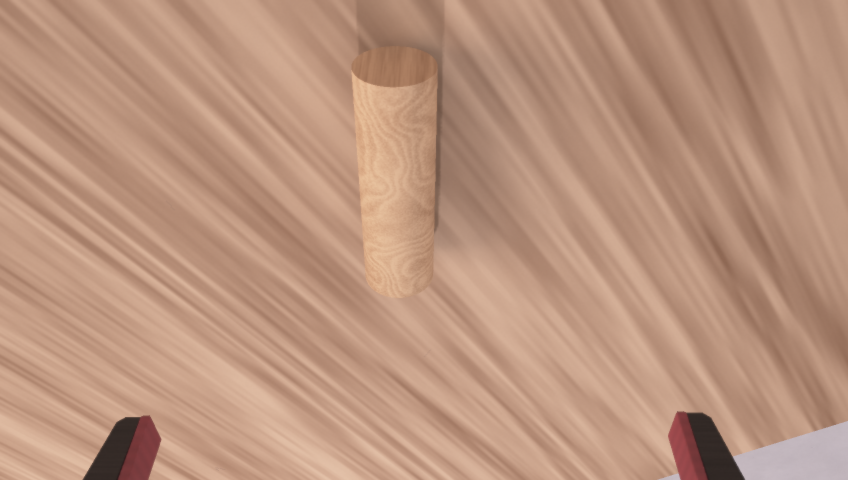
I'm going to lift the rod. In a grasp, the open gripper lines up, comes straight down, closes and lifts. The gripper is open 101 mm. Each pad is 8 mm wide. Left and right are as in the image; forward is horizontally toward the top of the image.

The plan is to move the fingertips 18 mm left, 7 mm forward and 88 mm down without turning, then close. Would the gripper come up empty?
No.

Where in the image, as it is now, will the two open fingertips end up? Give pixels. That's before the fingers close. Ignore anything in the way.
(178, 145) and (534, 139)
